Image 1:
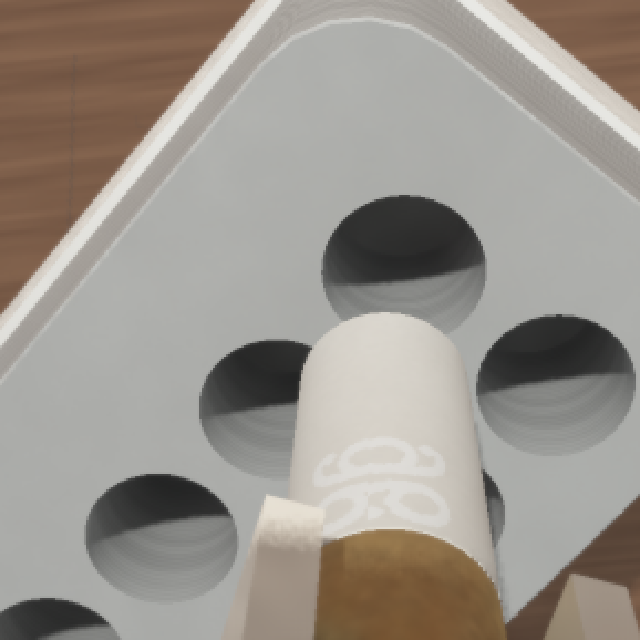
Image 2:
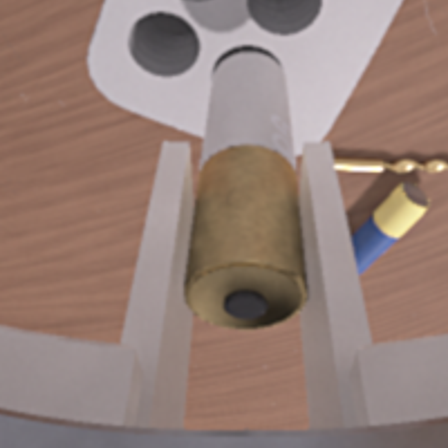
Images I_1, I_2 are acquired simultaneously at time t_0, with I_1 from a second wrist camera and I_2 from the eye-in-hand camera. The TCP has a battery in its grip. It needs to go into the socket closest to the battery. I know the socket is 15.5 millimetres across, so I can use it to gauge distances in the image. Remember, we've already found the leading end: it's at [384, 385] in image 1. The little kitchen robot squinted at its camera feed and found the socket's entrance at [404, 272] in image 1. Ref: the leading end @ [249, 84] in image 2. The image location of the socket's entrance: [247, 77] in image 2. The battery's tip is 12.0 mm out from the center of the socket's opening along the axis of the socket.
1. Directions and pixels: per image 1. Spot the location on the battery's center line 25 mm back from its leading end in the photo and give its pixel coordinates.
[387, 587]
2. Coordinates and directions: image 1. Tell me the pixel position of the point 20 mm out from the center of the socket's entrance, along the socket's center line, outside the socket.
[408, 382]
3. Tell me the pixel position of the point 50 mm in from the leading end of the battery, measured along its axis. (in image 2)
[245, 300]
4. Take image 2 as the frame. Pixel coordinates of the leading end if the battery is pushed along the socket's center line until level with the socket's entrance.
[249, 55]
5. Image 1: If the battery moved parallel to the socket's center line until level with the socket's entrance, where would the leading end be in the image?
[384, 320]
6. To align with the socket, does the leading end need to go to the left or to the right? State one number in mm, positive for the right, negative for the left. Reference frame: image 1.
2.0
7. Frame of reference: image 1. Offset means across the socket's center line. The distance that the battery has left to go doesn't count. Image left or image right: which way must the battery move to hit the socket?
Image right
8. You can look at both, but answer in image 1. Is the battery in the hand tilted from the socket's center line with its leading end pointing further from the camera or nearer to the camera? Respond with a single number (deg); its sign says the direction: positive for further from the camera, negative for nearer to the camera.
0
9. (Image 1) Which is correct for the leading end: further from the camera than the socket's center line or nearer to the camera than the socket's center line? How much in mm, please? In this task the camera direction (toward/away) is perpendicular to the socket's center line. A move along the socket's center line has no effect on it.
Further, 5.0 mm
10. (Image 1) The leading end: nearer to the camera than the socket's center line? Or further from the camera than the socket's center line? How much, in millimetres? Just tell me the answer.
Further, 5.0 mm
